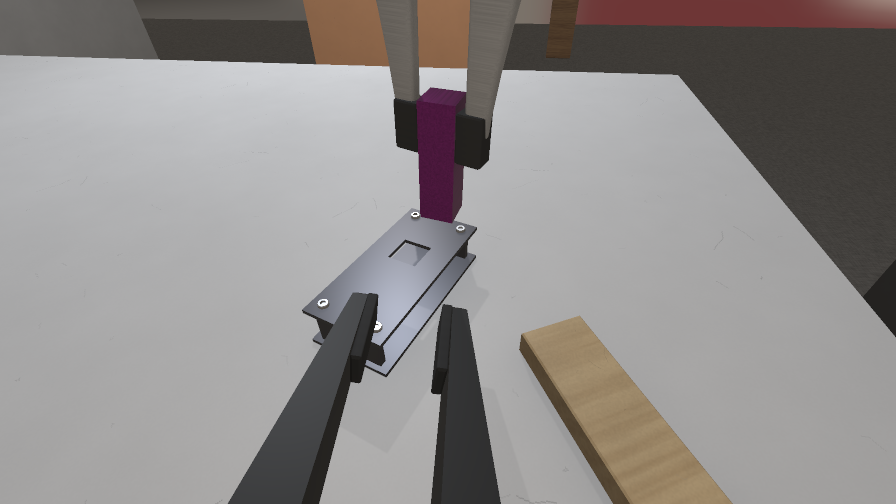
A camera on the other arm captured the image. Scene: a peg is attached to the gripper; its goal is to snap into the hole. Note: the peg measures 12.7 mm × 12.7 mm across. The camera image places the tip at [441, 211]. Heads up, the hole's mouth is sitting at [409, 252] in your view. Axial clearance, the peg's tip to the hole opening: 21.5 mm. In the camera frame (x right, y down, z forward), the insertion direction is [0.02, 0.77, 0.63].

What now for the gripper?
Roll the peg 10° clockwise, as seen from its rear end. Shift the peg 14 mm left and 2 mm to the far side. Then push it straight in.
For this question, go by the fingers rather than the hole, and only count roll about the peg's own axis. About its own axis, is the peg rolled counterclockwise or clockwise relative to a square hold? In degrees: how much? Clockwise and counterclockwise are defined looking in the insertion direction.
counterclockwise, 11°
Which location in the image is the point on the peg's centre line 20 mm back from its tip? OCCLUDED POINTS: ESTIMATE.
[441, 164]
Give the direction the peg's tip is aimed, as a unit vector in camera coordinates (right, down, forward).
[-0.02, 0.76, 0.65]
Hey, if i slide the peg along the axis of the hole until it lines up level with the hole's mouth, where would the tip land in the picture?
[443, 253]
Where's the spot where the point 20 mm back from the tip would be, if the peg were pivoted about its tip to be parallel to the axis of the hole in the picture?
[439, 164]
